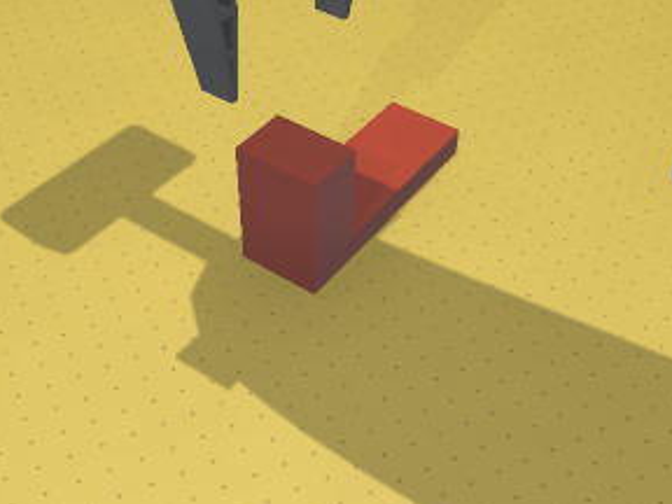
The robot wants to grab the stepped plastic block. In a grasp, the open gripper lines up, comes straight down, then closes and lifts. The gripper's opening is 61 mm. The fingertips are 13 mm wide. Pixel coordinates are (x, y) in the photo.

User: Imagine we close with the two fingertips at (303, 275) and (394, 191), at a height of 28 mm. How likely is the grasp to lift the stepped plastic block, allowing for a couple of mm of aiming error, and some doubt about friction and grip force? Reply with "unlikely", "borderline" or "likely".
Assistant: borderline
